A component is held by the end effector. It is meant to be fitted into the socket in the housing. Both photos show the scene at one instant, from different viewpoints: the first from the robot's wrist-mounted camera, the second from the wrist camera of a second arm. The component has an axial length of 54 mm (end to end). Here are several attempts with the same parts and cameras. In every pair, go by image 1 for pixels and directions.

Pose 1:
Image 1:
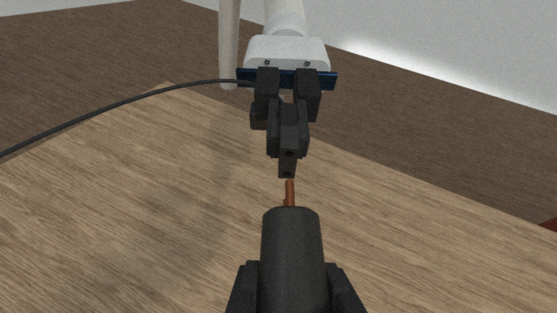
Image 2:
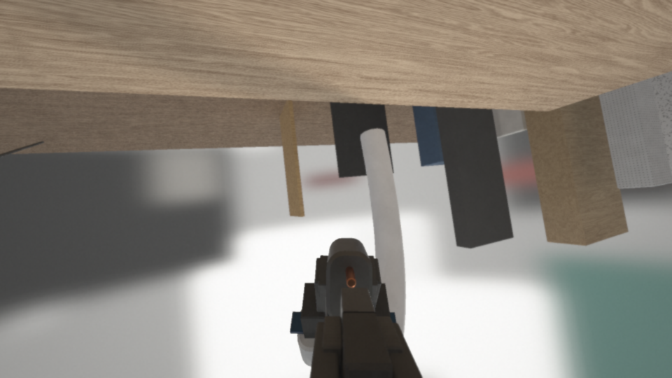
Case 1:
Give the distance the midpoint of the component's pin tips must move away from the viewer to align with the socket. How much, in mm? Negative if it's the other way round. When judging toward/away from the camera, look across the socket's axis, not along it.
-0.1
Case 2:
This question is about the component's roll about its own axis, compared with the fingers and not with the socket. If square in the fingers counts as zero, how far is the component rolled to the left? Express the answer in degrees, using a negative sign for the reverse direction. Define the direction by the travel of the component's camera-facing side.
0
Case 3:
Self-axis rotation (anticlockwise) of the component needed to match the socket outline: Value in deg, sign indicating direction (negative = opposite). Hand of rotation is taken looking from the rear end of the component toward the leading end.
0
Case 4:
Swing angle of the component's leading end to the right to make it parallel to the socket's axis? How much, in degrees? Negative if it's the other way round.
1
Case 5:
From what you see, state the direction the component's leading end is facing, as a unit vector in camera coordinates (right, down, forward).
[0.01, -0.75, 0.66]

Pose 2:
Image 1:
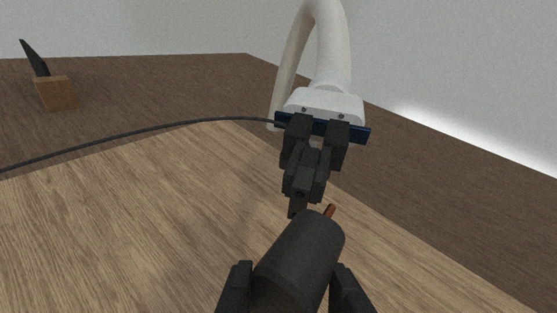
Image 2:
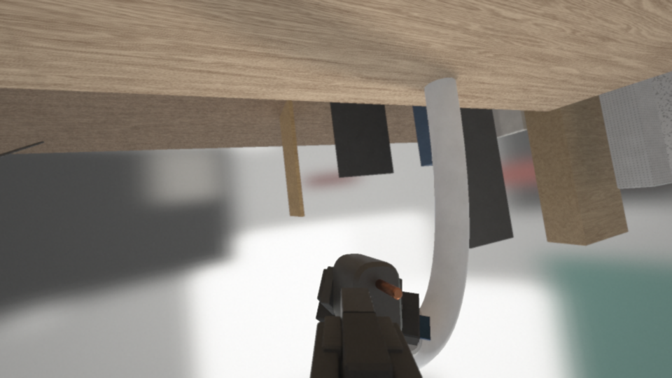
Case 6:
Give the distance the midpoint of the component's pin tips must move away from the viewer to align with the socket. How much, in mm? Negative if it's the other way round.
-2.1
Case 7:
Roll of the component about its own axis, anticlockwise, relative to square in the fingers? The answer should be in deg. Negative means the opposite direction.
-6
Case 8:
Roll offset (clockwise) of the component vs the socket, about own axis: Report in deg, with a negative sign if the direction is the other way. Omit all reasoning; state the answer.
0
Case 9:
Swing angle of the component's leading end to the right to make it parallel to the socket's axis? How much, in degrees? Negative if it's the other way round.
-16
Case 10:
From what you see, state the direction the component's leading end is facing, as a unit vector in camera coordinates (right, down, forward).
[0.54, -0.35, 0.77]

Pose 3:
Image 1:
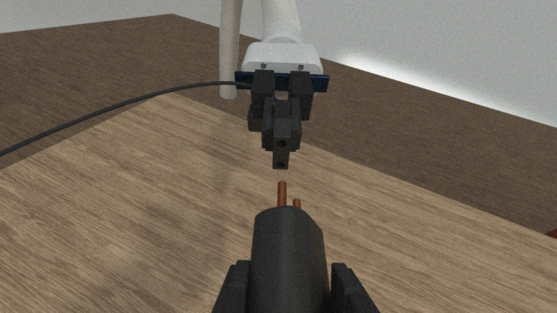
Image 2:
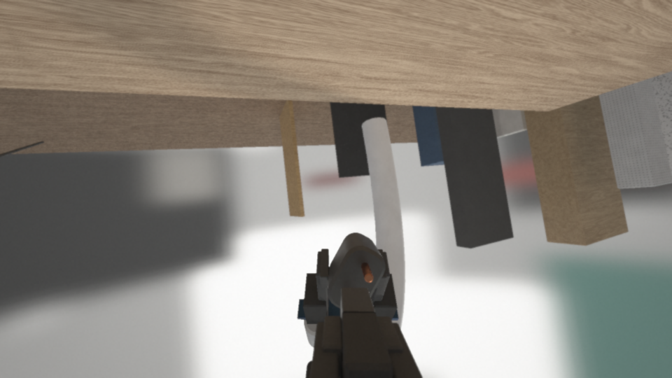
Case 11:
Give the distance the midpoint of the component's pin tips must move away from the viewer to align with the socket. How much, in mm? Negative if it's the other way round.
-0.2
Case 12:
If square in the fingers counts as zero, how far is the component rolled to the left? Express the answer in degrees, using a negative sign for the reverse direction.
28
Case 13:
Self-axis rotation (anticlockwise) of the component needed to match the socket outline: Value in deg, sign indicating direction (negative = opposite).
-28
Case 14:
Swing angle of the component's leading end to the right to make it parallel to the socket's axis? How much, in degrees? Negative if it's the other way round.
0
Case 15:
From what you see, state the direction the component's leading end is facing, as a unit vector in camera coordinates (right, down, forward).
[0.02, -0.74, 0.67]

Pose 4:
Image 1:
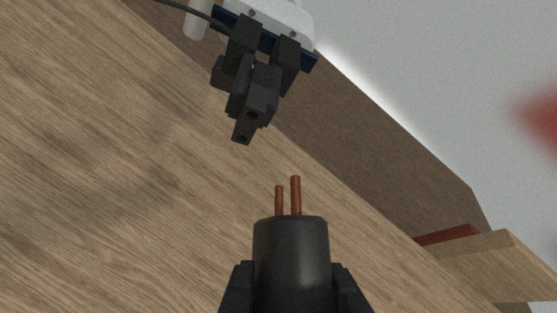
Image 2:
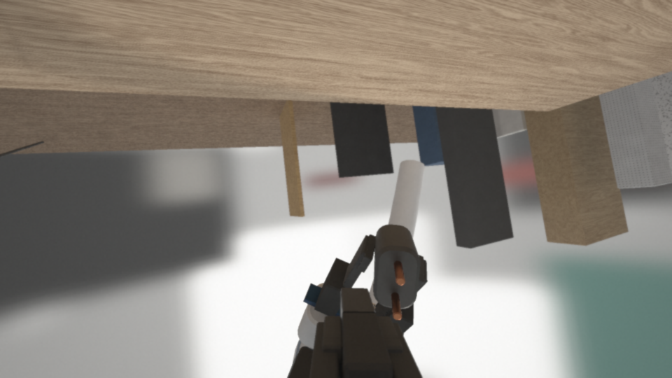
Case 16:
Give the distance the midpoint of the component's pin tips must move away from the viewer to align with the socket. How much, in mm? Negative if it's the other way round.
-5.4
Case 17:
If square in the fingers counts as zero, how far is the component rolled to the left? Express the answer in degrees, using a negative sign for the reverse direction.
-20
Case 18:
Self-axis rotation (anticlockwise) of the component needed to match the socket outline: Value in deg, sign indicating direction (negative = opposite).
-2
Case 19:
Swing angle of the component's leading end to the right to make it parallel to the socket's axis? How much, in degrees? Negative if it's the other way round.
6
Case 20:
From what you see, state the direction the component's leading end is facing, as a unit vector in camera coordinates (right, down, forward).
[0.00, -0.92, 0.39]

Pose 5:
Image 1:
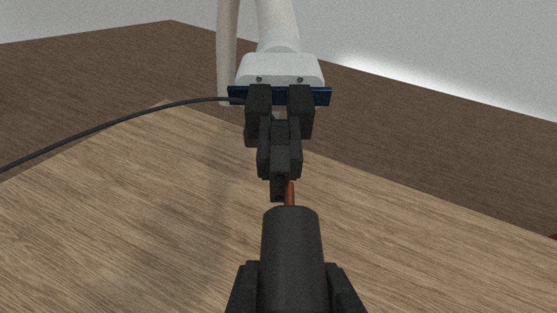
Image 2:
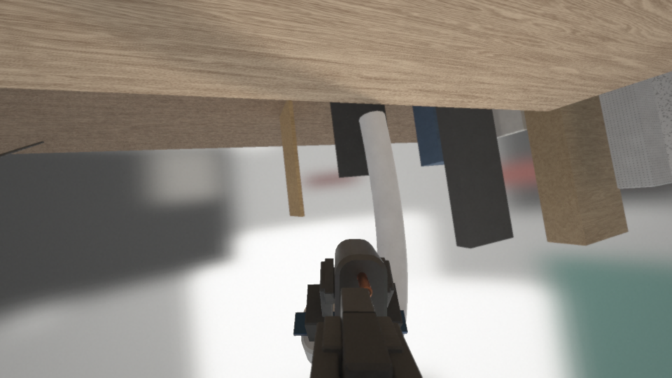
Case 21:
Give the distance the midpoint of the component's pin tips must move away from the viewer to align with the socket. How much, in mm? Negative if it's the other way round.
-2.8
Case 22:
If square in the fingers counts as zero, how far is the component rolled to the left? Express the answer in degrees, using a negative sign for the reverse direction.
1
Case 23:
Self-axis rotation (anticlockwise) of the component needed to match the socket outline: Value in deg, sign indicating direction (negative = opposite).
0
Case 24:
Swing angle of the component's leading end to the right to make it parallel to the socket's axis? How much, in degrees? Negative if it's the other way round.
-1
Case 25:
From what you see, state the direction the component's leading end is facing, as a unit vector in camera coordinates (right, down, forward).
[0.02, -0.71, 0.70]
